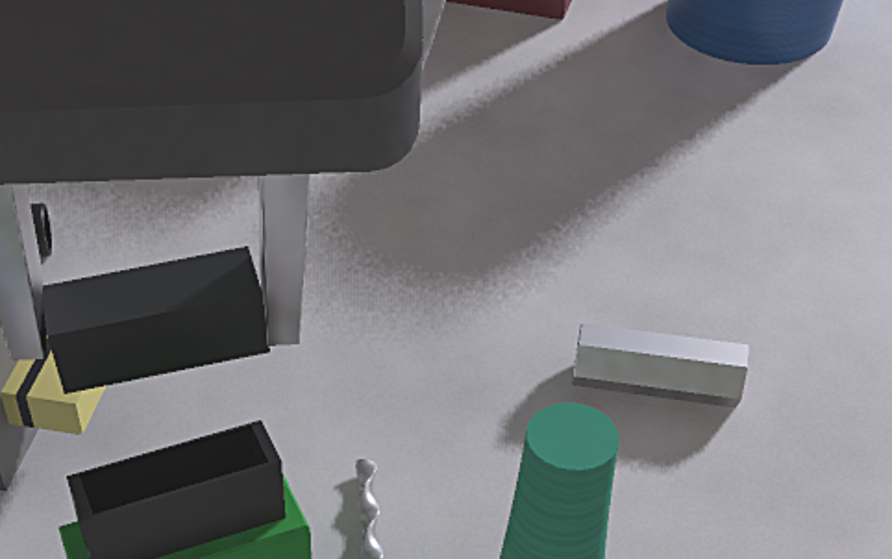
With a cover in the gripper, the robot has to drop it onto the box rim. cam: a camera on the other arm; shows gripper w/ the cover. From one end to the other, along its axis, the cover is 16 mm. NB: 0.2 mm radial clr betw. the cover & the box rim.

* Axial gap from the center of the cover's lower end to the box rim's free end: 1 mm
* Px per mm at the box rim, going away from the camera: 4.0
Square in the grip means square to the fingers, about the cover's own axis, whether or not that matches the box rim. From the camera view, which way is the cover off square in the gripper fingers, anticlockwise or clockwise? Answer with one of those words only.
anticlockwise
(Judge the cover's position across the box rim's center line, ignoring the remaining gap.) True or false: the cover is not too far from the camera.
False
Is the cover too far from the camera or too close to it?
Too far from the camera, by 31 mm.
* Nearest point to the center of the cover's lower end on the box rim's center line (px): (173, 463)
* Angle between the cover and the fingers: 4 degrees
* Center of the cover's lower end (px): (162, 349)
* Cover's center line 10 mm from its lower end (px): (155, 312)
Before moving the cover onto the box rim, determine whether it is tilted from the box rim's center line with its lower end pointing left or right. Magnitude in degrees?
Right, 2 degrees
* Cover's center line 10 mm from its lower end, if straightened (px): (157, 311)
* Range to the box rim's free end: 24.8 cm
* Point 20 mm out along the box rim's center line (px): (161, 391)
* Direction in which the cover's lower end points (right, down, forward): [0.05, 0.66, 0.75]
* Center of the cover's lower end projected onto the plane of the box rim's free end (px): (163, 354)
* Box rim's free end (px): (174, 468)
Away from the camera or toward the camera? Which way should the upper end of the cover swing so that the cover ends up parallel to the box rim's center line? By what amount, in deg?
0 degrees
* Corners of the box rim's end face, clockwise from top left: (66, 476), (261, 419), (281, 461), (81, 521)
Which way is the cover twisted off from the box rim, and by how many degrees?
Clockwise, 8°
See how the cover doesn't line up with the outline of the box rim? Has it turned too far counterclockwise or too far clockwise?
clockwise
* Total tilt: 2 degrees
